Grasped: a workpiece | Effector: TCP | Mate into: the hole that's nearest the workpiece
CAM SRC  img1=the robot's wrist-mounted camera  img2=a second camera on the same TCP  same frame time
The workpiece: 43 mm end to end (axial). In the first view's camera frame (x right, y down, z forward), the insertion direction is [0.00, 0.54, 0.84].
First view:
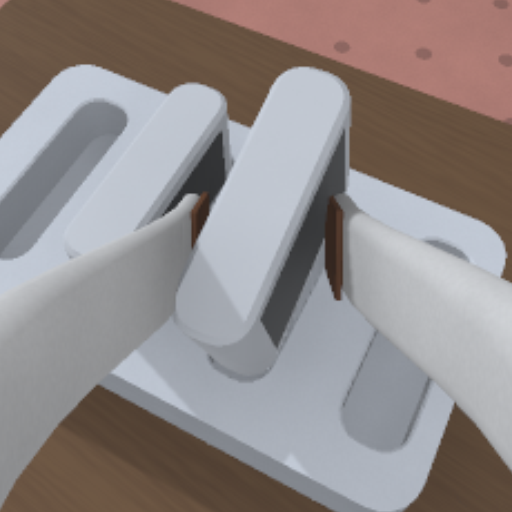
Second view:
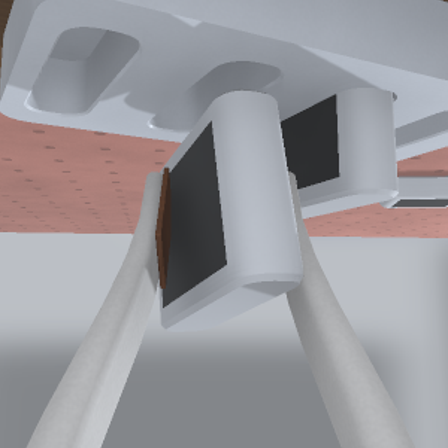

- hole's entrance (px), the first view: (281, 276)
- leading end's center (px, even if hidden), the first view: (282, 260)
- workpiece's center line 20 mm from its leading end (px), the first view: (274, 234)
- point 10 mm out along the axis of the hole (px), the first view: (282, 257)
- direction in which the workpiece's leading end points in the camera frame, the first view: [0.10, 0.36, 0.93]
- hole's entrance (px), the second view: (207, 103)
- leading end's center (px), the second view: (207, 144)
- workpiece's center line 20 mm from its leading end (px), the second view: (214, 217)
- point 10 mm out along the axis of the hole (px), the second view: (207, 139)
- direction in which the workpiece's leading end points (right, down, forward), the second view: [-0.10, -0.92, 0.37]
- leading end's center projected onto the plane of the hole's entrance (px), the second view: (207, 100)
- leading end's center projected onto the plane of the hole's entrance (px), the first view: (281, 283)

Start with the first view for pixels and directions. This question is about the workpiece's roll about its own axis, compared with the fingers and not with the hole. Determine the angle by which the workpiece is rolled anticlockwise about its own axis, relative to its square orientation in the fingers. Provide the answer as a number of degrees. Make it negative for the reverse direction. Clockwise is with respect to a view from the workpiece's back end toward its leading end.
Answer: -23.8

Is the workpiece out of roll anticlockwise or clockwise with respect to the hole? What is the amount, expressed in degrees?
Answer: anticlockwise, 2.6°

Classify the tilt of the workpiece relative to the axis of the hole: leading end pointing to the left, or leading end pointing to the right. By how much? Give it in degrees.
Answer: right, 5.2°

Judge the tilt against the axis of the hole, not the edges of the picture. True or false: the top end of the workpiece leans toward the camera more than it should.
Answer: True

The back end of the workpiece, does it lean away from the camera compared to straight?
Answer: No

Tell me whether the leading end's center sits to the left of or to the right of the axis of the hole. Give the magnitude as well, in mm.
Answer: right, 0.1 mm
